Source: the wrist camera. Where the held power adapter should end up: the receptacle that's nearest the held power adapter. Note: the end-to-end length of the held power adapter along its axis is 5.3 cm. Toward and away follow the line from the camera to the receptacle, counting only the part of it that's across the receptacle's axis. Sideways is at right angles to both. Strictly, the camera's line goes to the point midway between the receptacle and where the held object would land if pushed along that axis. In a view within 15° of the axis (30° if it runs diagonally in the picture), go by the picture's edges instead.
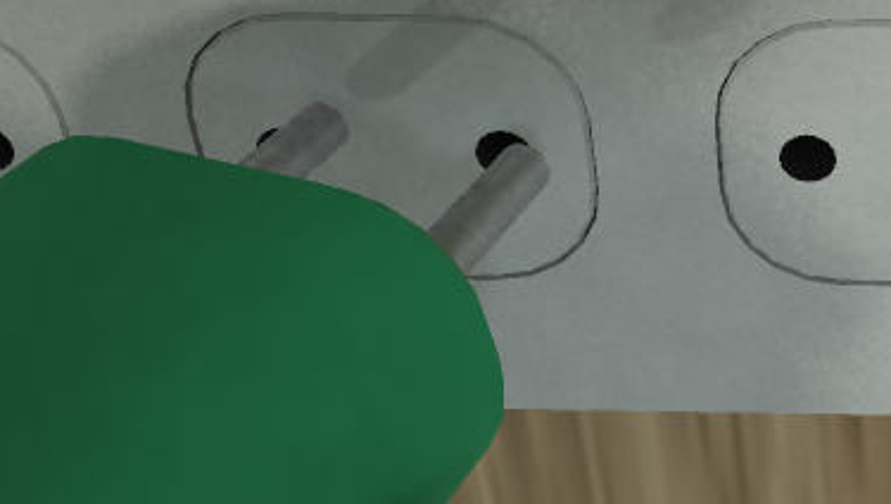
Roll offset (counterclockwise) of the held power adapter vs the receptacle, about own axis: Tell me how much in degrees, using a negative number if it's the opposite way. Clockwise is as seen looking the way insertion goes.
0

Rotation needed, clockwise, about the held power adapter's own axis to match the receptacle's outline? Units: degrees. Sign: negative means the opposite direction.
0

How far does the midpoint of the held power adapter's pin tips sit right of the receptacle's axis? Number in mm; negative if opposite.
1.9

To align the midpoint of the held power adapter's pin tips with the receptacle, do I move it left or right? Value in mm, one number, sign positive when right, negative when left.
-1.9

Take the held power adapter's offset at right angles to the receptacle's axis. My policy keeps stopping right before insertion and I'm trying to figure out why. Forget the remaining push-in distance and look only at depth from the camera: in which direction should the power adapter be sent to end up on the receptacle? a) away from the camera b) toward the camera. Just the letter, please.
a

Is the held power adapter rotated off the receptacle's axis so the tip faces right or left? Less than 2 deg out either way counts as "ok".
right

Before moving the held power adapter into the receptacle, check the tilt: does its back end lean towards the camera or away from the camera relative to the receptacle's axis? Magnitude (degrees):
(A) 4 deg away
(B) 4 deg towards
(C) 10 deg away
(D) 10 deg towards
C
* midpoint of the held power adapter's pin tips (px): [427, 141]
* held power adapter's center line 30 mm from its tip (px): [153, 405]
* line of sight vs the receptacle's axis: 41 deg
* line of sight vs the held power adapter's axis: 51 deg
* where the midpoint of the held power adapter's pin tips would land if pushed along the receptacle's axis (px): [446, 108]
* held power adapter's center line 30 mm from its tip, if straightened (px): [273, 417]
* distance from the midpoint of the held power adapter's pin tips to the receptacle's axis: 7.0 mm
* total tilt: 16 deg
